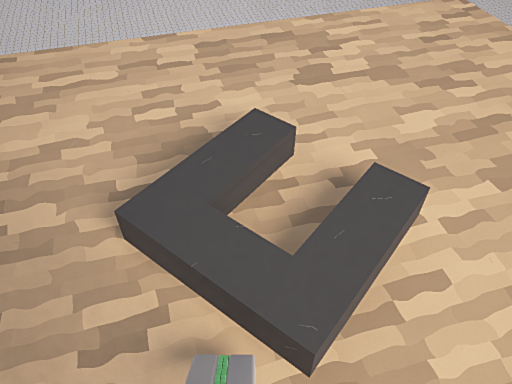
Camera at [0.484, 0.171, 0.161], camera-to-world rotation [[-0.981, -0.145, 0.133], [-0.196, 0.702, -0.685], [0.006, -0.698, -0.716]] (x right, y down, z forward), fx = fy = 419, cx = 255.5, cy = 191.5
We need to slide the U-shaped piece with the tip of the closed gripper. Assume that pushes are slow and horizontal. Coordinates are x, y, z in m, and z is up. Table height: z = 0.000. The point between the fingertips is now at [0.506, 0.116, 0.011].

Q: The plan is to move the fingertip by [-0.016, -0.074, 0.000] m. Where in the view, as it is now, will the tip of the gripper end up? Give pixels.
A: [296, 218]

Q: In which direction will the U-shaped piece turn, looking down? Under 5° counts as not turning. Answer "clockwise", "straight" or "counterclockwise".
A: counterclockwise

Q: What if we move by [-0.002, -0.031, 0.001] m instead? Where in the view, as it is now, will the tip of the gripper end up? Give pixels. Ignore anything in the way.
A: [246, 292]

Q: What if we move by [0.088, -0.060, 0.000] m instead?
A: [76, 207]

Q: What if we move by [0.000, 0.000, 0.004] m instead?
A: [223, 364]

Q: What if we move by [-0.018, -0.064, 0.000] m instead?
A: [297, 236]
